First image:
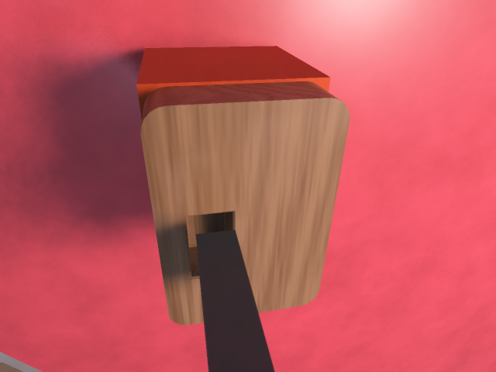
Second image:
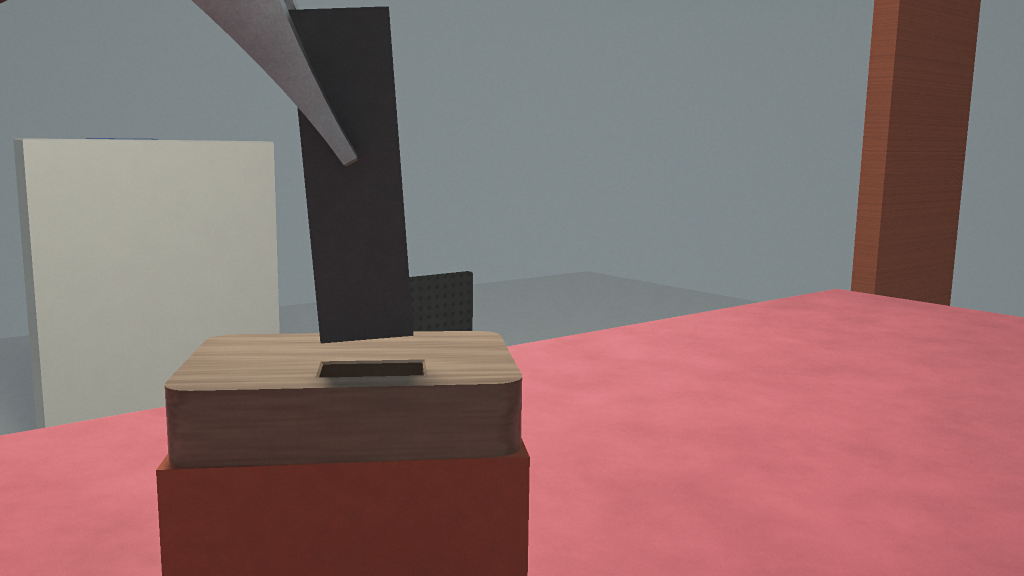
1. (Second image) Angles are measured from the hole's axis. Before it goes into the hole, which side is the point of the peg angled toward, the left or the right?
It's angled toward the right.
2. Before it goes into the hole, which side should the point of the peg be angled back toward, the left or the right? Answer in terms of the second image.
It should be angled back toward the left.
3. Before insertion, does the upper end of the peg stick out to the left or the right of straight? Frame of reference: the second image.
left
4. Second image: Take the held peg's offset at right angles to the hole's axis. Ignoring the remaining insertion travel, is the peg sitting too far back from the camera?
Yes.
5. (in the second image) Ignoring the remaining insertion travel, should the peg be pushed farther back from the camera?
No.
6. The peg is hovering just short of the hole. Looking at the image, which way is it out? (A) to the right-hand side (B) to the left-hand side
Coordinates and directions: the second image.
B
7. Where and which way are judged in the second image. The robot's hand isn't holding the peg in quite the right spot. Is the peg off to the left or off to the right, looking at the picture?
It's off to the left.
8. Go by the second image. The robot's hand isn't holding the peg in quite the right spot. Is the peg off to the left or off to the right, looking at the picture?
It's off to the left.
